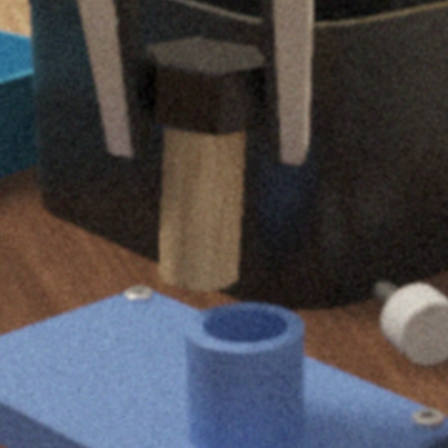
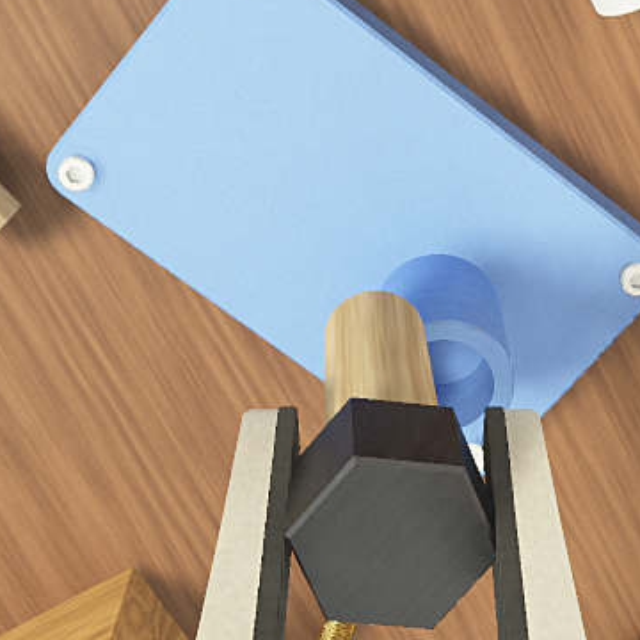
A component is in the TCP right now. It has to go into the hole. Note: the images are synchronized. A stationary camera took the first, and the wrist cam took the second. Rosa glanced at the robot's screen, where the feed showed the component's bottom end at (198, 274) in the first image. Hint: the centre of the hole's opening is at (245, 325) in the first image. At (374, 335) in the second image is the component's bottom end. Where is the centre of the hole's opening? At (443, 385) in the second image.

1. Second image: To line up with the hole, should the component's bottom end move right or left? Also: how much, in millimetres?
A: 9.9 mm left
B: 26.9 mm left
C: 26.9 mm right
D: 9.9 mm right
D

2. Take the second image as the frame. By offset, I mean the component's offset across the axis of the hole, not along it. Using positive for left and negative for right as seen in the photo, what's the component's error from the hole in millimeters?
+9.9 mm

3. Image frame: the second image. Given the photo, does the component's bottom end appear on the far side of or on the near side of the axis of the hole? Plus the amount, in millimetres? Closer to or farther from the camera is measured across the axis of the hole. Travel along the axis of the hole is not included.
Near side, 11.5 mm

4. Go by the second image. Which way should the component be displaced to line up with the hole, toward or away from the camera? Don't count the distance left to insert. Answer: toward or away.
away

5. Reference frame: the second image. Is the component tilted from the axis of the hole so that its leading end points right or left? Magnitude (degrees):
Left, 4 degrees

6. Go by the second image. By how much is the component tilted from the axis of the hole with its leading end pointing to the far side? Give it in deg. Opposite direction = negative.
0
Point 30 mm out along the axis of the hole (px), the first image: (243, 169)
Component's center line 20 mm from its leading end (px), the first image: (203, 174)
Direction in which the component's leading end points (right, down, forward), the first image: [-0.12, 0.92, 0.38]
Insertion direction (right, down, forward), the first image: [-0.05, 0.92, 0.38]
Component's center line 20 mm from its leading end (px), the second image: (382, 419)
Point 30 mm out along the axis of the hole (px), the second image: (454, 524)
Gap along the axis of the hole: 4.9 mm
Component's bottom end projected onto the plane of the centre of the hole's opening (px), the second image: (374, 318)
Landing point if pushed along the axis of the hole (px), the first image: (199, 298)

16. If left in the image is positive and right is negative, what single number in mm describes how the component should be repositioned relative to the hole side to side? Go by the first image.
-8.3 mm
